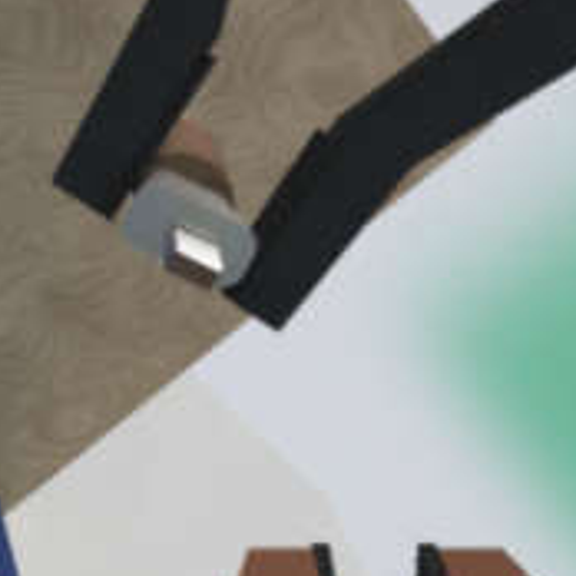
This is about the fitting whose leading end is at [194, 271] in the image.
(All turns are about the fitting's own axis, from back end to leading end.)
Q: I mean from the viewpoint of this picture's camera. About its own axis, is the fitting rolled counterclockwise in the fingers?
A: yes
